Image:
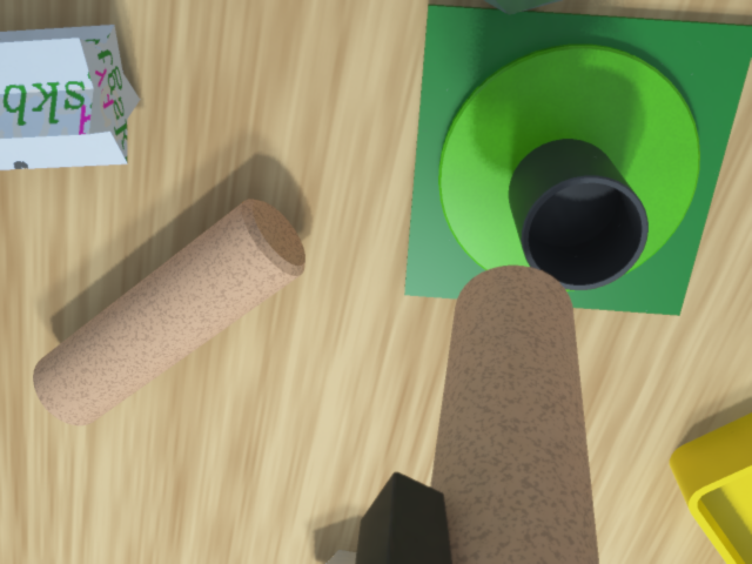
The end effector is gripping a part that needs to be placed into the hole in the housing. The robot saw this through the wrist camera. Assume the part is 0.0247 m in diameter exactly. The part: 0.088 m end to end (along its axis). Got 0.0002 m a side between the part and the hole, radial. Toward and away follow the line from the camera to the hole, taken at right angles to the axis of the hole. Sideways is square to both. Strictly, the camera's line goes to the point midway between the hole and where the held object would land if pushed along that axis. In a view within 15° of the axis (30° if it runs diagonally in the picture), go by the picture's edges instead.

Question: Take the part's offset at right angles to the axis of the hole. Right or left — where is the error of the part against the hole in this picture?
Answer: Left
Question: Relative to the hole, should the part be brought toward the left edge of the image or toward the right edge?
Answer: It should be brought toward the right edge.
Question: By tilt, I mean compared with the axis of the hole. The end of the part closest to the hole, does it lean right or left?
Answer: It leans right.
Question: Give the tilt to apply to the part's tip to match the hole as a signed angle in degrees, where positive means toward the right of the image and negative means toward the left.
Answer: -7.9°
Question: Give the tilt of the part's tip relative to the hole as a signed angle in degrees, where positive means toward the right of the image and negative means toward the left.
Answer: +7.9°
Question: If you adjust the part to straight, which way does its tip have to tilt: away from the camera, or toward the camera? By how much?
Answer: Away from the camera, 2.4 degrees
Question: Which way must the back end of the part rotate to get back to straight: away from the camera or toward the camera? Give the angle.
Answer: Toward the camera, 2.4°
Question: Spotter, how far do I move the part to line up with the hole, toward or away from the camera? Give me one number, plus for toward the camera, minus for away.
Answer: +3.2 mm
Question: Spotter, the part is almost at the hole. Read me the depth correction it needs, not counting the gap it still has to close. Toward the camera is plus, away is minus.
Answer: +3.2 mm
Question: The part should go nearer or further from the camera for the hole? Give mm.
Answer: Nearer, 3.2 mm.
